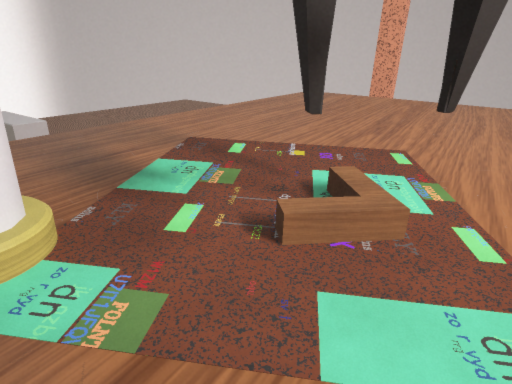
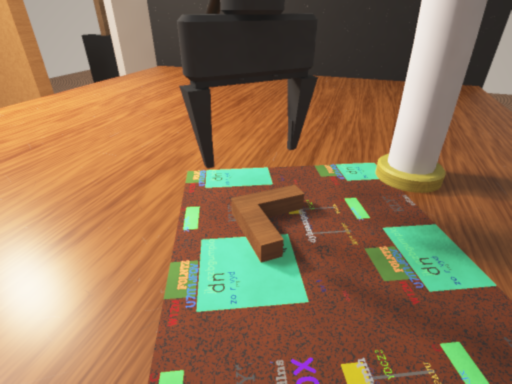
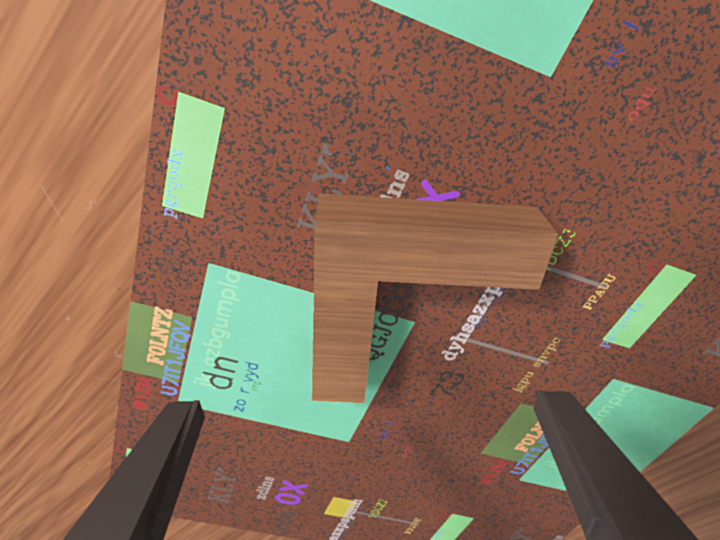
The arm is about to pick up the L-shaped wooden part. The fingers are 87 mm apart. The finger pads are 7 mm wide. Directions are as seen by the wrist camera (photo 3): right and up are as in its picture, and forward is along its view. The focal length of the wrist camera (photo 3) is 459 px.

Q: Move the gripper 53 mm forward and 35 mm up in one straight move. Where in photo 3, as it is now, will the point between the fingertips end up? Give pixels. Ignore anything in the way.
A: (364, 270)

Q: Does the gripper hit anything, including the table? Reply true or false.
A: true
